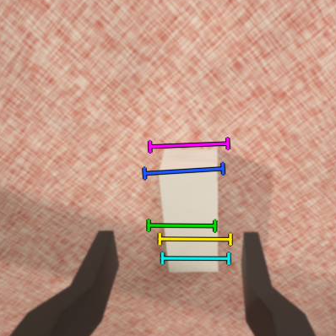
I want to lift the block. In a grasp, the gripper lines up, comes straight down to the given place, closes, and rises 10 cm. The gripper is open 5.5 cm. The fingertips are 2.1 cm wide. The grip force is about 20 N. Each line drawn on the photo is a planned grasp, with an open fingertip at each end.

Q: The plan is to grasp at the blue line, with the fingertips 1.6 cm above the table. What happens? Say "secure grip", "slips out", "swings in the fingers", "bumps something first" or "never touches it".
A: secure grip
